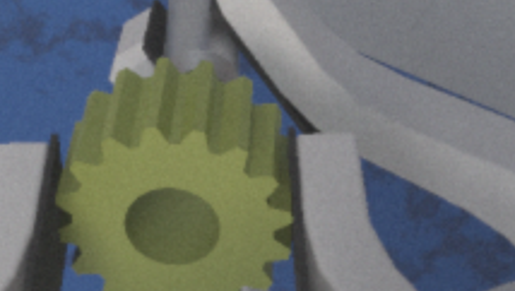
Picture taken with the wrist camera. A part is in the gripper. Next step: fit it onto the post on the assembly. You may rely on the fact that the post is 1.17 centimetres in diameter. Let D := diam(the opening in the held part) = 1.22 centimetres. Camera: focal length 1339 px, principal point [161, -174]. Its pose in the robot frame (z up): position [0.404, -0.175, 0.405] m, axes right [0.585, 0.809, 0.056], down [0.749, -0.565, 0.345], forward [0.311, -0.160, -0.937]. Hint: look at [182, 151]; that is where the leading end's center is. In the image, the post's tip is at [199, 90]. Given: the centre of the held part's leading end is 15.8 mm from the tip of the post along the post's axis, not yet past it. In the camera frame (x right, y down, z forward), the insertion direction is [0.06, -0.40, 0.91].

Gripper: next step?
Tilt the part's back end 2° to the right, pivoting on its leading end. Move the part 2 mm to the right and 1 mm further from the camera. Then push it straight on.
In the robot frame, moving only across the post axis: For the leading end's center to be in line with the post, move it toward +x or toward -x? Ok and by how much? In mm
2 mm +x
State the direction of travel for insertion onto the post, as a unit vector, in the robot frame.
[0.02, 0.13, -0.99]
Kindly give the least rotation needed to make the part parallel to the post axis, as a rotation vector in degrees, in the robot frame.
[-2, 2, 0]
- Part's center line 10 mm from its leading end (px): [176, 199]
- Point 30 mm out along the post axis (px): [191, 228]
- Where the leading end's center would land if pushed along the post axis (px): [187, 84]
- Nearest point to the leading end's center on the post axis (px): [195, 158]
